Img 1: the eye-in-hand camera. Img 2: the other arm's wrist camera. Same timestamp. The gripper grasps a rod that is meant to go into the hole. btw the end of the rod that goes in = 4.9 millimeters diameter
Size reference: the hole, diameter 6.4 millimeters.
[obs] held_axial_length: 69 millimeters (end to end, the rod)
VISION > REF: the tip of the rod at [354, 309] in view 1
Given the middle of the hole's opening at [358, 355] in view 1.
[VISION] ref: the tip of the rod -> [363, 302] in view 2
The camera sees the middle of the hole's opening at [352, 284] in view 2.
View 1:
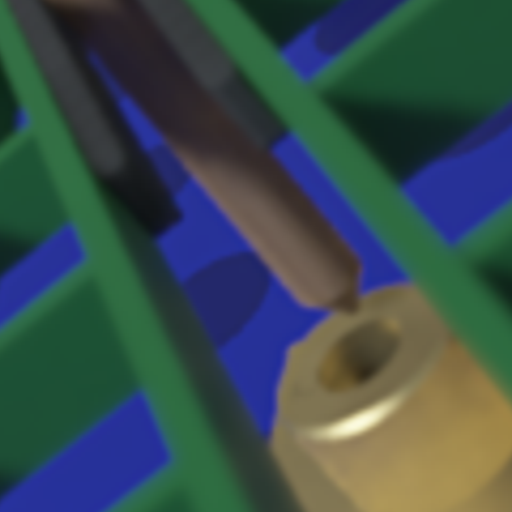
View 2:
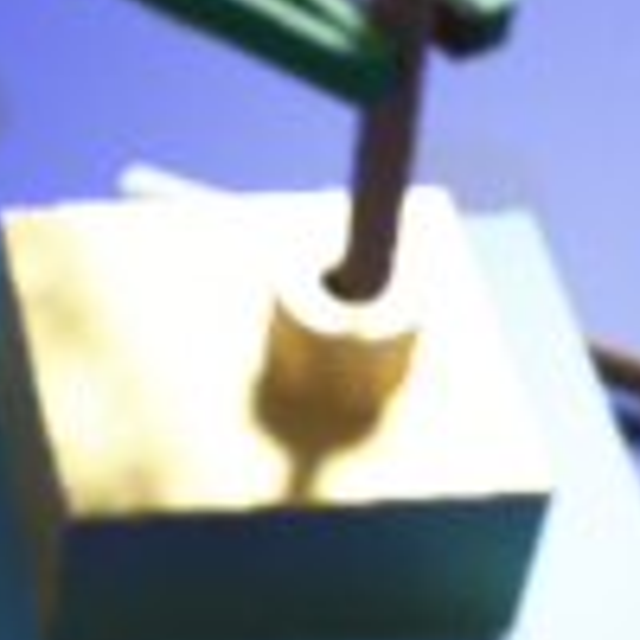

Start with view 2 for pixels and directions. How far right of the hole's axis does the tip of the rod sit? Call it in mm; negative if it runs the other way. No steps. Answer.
1

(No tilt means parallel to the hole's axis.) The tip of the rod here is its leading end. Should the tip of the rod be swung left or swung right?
It should be swung left.

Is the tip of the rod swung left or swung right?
It's swung right.

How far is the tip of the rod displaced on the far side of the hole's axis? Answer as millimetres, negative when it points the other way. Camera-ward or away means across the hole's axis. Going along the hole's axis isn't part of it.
-3

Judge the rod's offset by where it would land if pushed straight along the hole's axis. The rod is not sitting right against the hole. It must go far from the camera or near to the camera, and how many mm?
Far from the camera, by 3 mm.
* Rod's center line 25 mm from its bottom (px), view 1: [129, 37]
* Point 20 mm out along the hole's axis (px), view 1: [162, 141]
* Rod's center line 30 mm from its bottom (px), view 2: [401, 18]
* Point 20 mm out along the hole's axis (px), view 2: [391, 102]
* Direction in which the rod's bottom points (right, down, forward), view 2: [0.06, 0.71, 0.70]
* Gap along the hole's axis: 1 mm
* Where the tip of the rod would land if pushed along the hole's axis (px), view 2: [361, 311]
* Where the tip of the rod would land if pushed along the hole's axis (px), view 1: [364, 320]

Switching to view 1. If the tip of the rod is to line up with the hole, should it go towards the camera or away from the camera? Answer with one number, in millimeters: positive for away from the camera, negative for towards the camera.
-3

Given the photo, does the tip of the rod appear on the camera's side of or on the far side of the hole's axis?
Far side

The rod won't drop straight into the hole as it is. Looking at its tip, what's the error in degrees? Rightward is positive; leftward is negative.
-2°

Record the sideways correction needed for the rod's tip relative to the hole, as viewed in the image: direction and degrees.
Right, 2°
